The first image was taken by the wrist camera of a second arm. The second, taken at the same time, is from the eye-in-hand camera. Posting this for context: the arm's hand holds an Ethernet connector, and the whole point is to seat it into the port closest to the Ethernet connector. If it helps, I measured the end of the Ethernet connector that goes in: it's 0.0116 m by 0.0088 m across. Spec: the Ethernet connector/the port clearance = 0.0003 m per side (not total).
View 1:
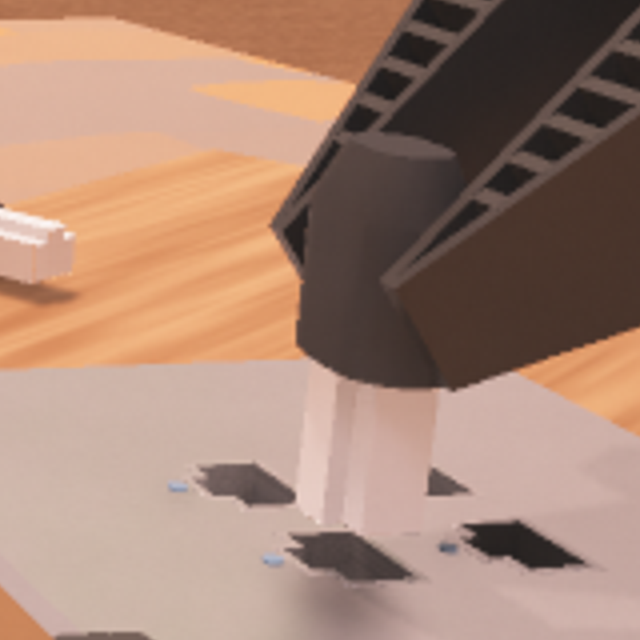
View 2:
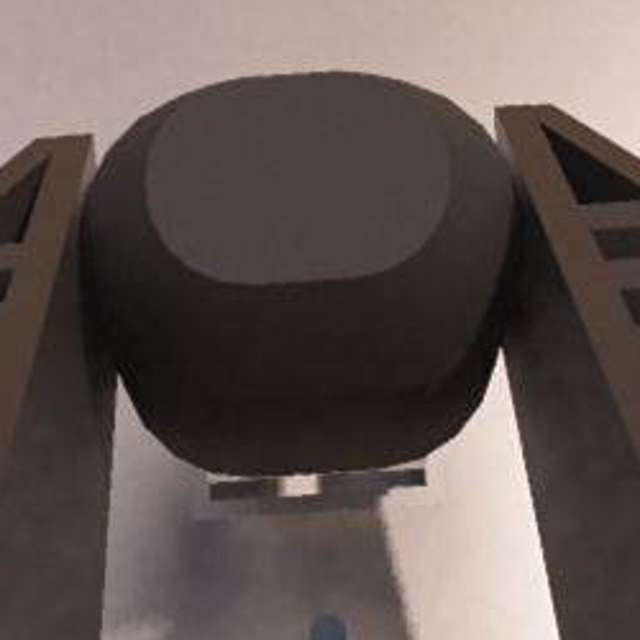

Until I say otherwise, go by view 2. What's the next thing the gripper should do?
It's lined up and straight, so guide it straight in.
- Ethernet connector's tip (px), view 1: (358, 513)
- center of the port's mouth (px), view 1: (351, 556)
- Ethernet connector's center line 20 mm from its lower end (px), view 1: (382, 311)
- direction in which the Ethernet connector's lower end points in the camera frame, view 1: [-0.07, 0.98, 0.19]
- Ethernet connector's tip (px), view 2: (313, 411)
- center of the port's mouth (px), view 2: (314, 426)
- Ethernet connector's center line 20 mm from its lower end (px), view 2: (305, 302)
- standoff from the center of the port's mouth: 4.3 mm
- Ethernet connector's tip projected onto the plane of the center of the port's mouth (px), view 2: (314, 430)
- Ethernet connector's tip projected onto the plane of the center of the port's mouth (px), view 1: (353, 556)
